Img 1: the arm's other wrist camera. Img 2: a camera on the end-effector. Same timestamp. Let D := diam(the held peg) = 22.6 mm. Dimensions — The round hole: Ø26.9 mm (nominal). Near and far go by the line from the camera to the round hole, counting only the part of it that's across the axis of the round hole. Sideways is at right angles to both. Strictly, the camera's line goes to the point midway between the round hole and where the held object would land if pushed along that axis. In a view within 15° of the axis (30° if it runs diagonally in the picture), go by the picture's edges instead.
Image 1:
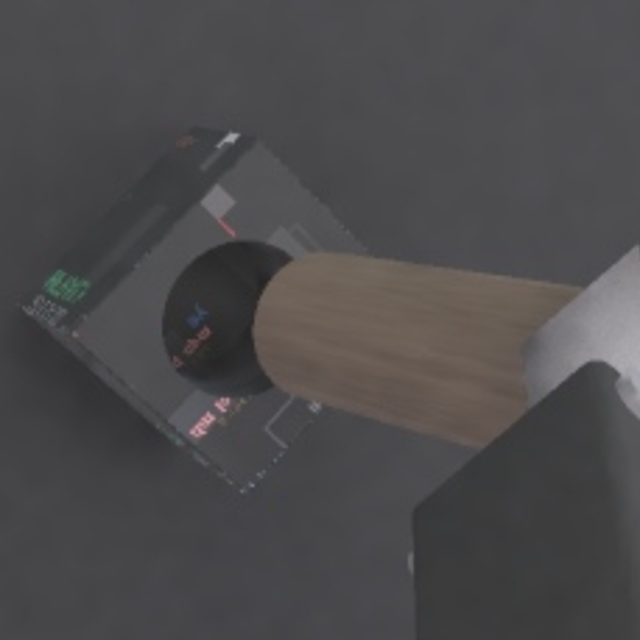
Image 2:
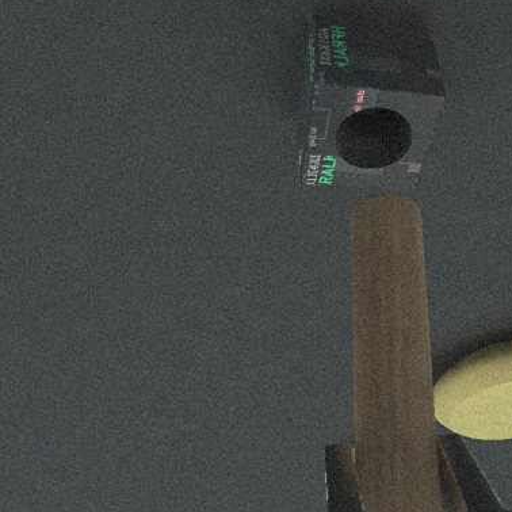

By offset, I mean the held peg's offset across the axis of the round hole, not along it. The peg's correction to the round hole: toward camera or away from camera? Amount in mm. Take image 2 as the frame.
Toward camera, 3.9 mm.
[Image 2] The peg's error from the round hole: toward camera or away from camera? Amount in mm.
Away from camera, 3.9 mm.
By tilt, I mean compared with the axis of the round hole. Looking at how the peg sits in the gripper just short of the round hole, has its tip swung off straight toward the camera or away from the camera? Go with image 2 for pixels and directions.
Its tip has swung 5° toward the camera.
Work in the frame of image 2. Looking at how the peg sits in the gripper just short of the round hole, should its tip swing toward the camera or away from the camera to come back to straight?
Its tip should swing 5° away from the camera.
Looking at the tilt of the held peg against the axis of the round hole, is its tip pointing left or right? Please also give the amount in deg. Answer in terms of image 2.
Right, 4°
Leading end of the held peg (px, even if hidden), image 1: (317, 324)
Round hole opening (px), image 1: (241, 319)
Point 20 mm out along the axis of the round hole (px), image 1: (285, 338)
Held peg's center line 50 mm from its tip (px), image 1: (505, 364)
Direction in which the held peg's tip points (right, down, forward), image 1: [-0.64, -0.01, 0.77]
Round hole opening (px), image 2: (373, 139)
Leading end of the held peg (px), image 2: (386, 213)
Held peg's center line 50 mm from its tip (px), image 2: (392, 353)
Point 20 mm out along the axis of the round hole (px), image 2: (379, 182)
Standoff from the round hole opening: 30.2 mm
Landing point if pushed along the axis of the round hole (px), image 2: (377, 147)
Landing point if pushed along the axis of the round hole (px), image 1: (248, 296)
